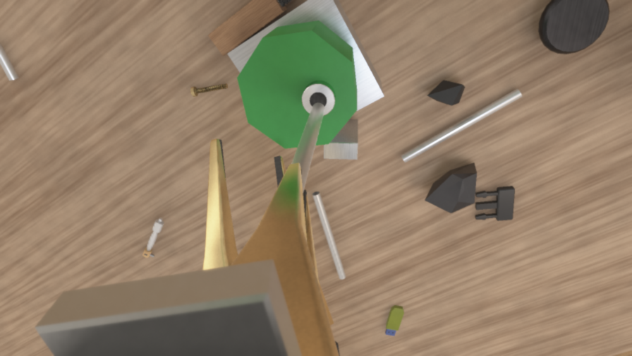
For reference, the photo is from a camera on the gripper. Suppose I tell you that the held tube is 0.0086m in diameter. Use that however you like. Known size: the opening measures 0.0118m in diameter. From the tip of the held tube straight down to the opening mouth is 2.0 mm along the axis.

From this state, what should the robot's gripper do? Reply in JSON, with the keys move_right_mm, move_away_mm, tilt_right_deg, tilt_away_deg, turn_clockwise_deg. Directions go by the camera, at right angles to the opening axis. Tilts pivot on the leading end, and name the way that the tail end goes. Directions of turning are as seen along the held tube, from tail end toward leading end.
{"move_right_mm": -1.7, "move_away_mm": -4.8, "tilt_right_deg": 1, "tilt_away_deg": 2, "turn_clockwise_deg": 0}
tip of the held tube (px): (318, 109)
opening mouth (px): (318, 100)
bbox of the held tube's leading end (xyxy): [312, 102, 324, 115]
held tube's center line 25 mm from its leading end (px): (314, 120)
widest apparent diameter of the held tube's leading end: 13 px
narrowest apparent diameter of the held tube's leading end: 12 px
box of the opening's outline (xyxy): [309, 92, 326, 109]
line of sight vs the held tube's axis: 17°
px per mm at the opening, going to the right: 1.5
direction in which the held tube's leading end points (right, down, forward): [0.10, -0.44, 0.89]
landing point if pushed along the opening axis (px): (318, 108)
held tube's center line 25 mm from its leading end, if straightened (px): (314, 121)
